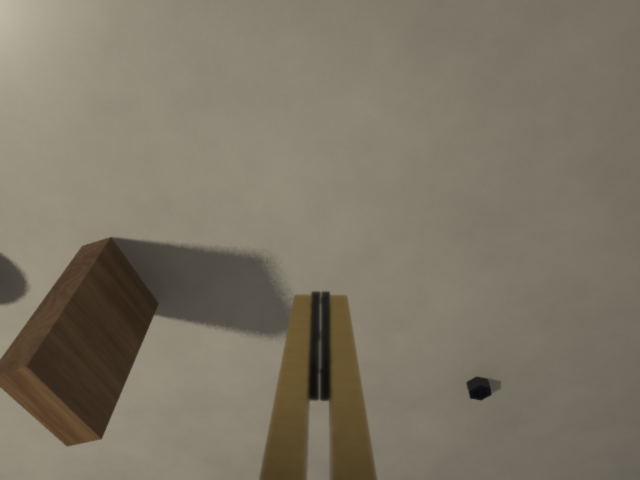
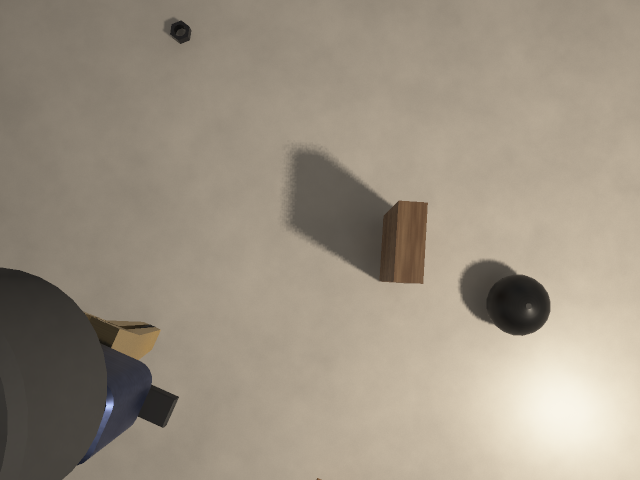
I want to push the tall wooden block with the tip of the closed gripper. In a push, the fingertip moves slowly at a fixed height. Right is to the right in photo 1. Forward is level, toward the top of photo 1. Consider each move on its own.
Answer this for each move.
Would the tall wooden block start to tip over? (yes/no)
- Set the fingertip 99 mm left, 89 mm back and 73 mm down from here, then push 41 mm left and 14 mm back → yes
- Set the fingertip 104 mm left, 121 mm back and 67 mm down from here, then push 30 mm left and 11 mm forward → yes
